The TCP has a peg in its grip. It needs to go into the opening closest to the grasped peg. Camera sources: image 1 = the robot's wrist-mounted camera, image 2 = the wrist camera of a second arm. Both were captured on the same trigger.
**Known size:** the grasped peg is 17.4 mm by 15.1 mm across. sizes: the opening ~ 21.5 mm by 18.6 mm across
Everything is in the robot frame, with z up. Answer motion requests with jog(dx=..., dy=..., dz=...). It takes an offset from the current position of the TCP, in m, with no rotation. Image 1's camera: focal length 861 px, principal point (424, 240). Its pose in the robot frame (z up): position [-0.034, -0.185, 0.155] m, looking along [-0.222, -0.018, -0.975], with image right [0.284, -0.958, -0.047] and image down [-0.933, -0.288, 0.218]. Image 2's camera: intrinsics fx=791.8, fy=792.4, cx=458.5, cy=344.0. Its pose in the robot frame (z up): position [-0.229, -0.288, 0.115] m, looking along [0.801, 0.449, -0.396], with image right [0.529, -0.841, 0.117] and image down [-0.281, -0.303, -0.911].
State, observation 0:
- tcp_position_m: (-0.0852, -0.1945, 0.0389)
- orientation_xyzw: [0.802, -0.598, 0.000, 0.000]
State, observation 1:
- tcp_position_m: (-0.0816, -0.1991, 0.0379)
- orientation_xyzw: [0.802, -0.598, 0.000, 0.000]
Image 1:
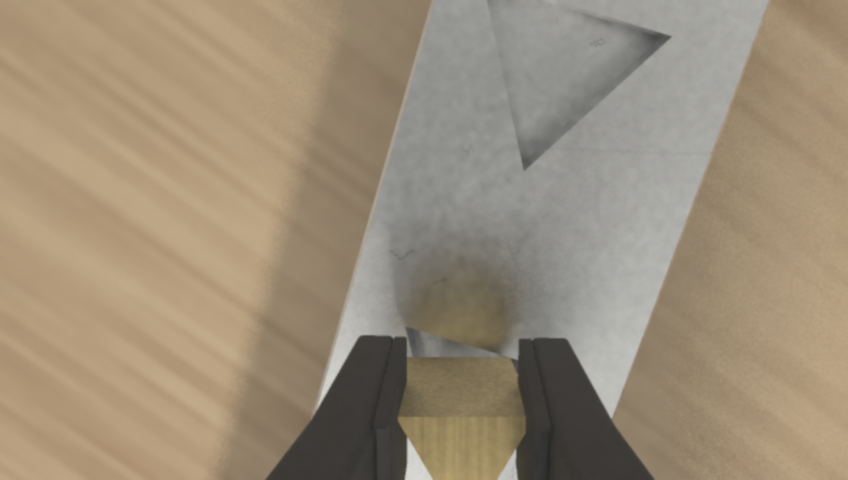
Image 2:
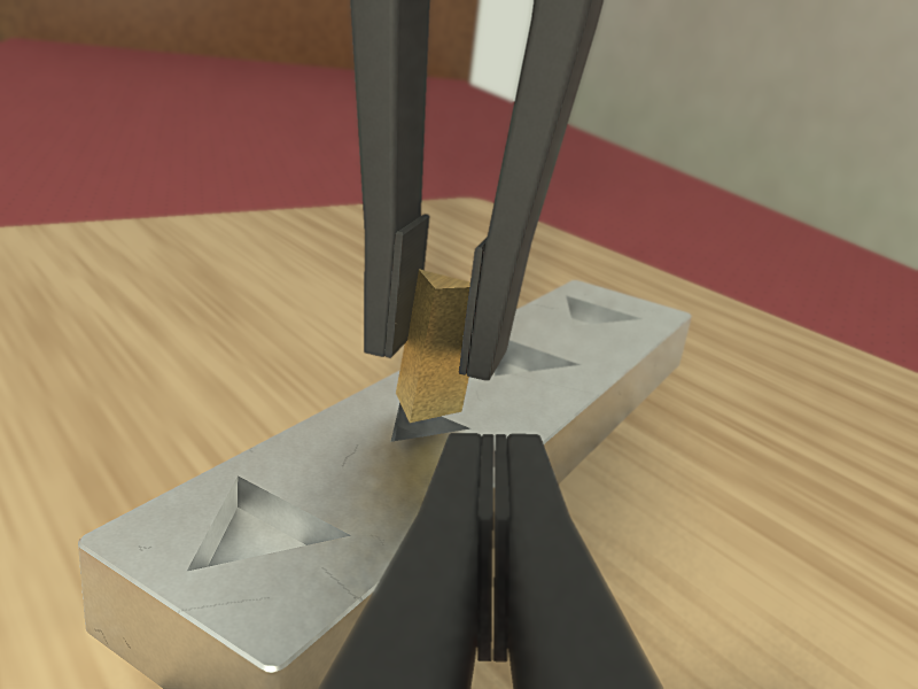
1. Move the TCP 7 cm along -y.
jog(dx=0.0000, dy=-0.0700, dz=0.0000)
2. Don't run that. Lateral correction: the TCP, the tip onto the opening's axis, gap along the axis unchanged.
jog(dx=0.0000, dy=0.0000, dz=0.0000)
